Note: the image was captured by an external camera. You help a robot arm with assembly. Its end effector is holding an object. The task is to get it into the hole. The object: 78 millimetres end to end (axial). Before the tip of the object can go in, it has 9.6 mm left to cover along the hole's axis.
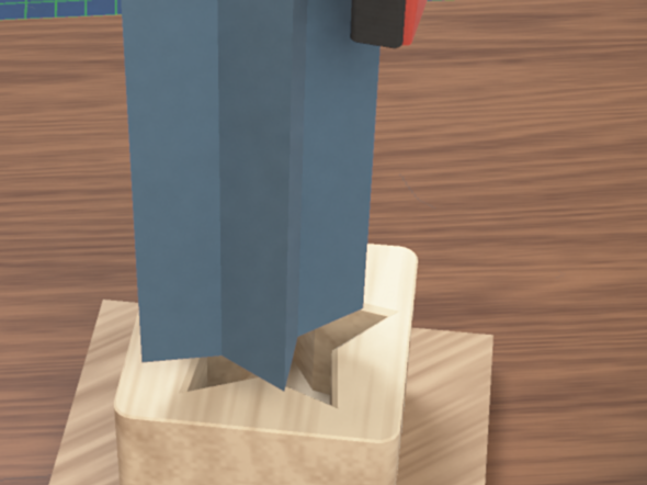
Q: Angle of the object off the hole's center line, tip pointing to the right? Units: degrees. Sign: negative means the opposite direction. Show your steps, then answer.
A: Tip at [241, 311]
50 mm back along its center line: [240, 72]
If it were straight, that would be at [240, 72]
The difference has a component of 0.0 px to the left
At about 6.43 px/mm, that's 0.0 / 6.43 = 0.0 mm
Its rear end leans asin(0.0 / 50) = 0° that way
Answer: 0
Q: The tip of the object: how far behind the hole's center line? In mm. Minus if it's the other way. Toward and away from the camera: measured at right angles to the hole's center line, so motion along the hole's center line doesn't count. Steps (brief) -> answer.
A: Tip at [241, 311], hole at [271, 326]
Gap along the axis ≈ 9.6 mm
Pushed straight in, it lands at [241, 350]
Its miss has a component of 24.2 px toward the viewer
Scale that way ≈ 3.77 px/mm
Offset = 24.2 / 3.77 = 6.4 mm
Answer: -6.4
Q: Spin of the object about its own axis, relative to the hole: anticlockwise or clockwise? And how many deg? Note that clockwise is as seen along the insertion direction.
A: 8° clockwise
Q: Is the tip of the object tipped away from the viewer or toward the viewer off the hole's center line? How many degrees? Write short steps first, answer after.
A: If it were straight, the object would be seen about 48° from end-on
It's seen about 48° from end-on
Its rear end leans 48 - 48 = 0°
Answer: 0°
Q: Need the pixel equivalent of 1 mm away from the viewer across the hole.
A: 3.7
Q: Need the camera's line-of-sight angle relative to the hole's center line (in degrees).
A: 47
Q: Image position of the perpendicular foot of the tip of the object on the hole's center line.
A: [272, 287]
